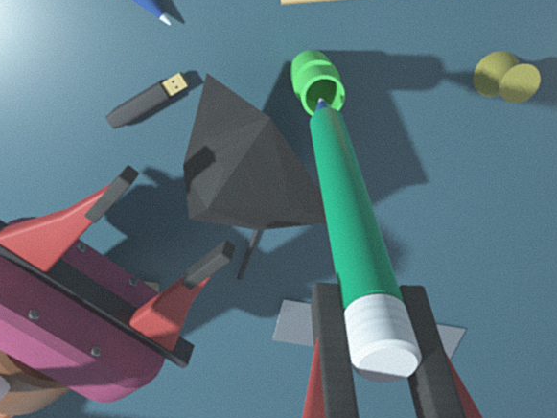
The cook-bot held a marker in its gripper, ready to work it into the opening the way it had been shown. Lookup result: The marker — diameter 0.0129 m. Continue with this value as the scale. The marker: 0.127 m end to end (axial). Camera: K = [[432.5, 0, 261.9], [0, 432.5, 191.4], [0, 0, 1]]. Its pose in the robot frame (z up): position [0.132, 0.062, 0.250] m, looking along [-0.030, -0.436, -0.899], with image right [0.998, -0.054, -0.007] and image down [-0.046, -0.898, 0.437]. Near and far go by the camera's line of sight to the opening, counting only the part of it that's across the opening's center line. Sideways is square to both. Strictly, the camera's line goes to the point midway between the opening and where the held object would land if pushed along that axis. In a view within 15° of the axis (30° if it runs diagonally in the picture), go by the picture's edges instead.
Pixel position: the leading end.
[320, 99]

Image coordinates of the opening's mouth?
[323, 97]

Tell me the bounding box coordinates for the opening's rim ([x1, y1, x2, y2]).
[305, 78, 342, 115]

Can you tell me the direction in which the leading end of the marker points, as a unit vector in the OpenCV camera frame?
[0.01, -0.57, 0.82]

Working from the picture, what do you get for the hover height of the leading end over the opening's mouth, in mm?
4.4 mm

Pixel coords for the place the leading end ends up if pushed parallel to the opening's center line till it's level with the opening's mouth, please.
[319, 97]

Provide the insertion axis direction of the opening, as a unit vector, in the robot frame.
[0.00, 0.00, -1.00]

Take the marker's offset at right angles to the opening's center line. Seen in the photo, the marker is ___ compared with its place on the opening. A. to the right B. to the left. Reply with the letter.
B

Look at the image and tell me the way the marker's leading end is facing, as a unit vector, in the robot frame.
[0.01, 0.15, -0.99]

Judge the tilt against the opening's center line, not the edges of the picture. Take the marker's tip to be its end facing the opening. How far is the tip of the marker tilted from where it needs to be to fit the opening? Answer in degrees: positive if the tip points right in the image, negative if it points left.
+4°

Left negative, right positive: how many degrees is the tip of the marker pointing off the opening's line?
4°

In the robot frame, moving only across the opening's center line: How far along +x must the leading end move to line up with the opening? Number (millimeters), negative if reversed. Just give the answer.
1.7

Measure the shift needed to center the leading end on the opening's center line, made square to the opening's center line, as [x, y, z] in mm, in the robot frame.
[1.7, -0.1, 0.0]

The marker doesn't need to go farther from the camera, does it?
Yes, it does.

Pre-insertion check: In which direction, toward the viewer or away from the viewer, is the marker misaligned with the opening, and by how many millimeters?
Toward the viewer, 0.8 mm

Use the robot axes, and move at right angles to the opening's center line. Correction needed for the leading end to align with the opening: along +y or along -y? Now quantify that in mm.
-y, 0.1 mm

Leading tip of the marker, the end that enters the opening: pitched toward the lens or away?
Toward the lens
